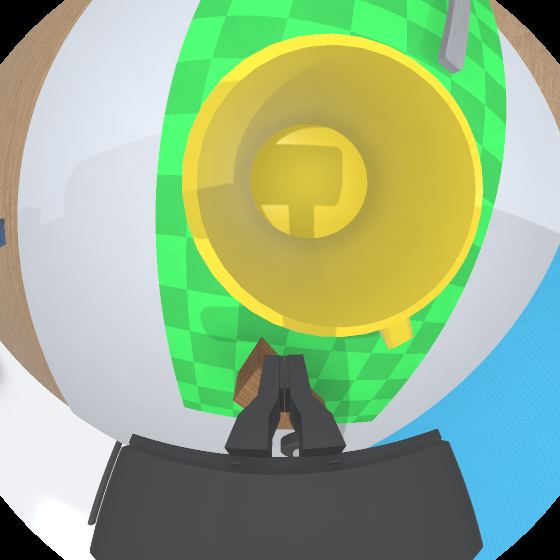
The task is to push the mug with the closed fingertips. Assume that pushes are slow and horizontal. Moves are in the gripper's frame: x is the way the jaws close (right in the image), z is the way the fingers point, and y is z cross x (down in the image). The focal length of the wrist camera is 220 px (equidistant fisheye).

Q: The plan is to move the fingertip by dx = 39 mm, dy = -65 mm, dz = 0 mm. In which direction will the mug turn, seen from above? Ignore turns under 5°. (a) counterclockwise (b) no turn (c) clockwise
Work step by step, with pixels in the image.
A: The push goes from [284, 369] to [378, 254].
In the image, it goes mostly up.
The center of mass is at [327, 195]. Projected to the push's height, it's at [337, 200].
The push's line passes right of the center of mass.
Pushing up, right of the center of mass, turns it counterclockwise.
Answer: a

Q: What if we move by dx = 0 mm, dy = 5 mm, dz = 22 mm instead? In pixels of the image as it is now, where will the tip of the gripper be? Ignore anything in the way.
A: [283, 348]

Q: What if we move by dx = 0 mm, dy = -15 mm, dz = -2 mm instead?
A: [283, 352]

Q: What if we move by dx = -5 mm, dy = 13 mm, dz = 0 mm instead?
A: [276, 382]

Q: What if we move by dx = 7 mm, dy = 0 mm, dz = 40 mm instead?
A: [293, 324]

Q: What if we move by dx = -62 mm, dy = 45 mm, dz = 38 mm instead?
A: [210, 367]

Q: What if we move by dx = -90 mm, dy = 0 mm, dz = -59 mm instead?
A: [100, 437]

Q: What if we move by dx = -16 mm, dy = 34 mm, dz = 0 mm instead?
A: [259, 401]
